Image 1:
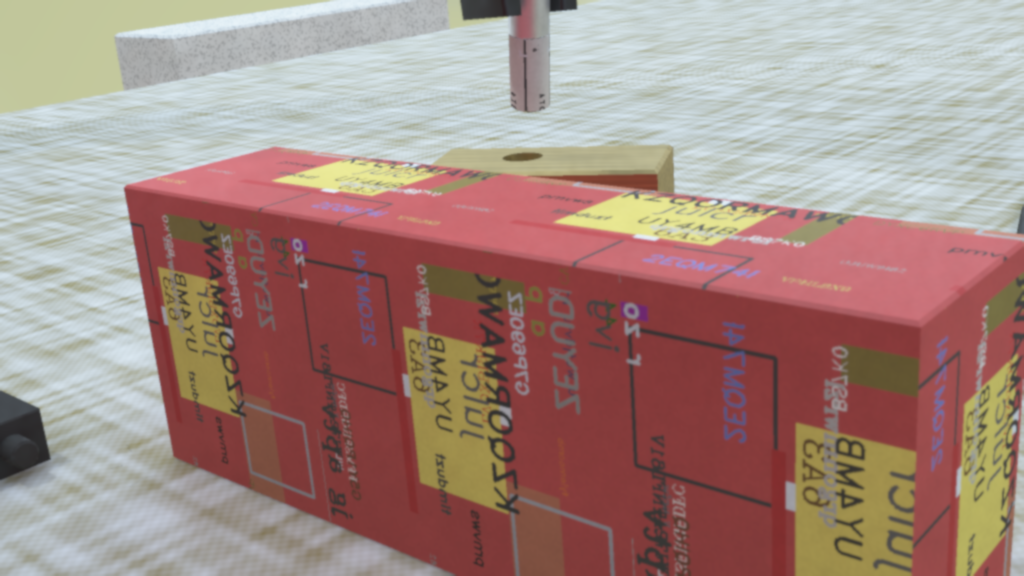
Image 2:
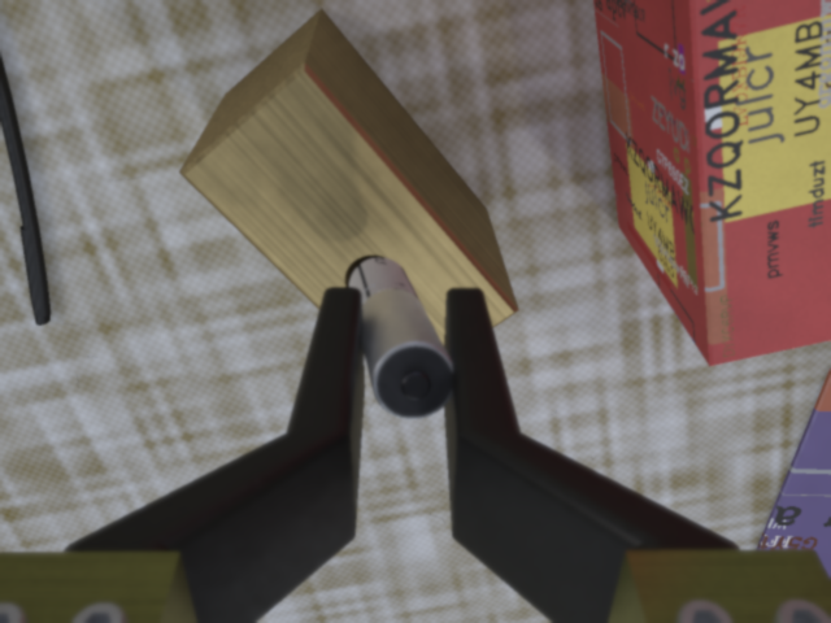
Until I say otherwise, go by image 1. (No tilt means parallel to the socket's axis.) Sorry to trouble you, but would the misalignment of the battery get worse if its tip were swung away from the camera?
Yes
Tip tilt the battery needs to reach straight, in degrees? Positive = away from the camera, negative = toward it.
-13°
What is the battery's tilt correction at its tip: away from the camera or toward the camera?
The tip needs 13° toward the camera.
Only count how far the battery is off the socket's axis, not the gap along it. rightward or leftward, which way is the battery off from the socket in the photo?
rightward
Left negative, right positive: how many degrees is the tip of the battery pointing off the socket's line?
-3°
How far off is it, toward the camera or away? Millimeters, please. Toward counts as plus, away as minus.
+6.2 mm
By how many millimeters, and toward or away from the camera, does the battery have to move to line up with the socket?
6.2 mm away from the camera.
